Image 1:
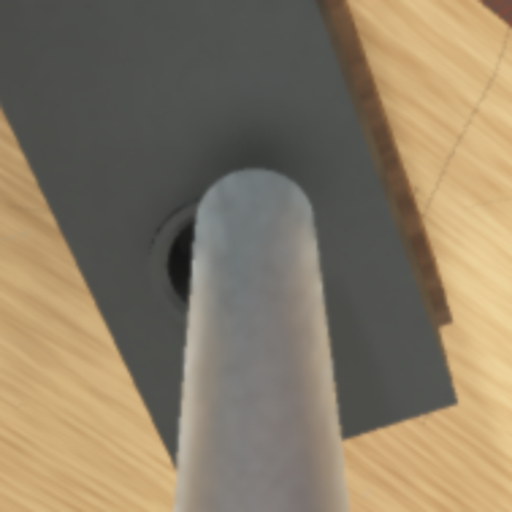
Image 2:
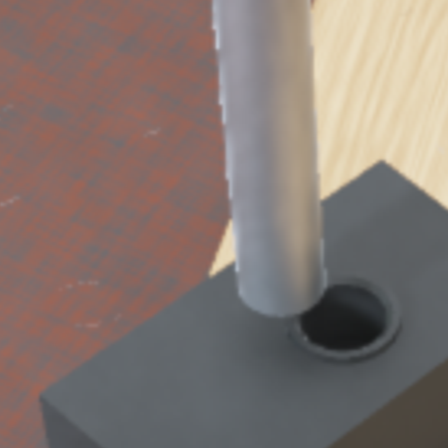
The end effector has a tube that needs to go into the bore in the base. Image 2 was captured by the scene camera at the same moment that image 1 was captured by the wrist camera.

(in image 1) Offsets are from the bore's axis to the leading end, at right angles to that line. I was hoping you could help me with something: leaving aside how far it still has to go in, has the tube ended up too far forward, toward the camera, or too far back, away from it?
forward

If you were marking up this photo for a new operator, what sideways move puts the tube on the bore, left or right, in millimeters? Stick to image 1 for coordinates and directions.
Left, 4 mm

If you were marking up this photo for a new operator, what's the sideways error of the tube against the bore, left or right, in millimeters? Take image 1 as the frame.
Right, 4 mm

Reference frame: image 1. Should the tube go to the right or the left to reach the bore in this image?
The left
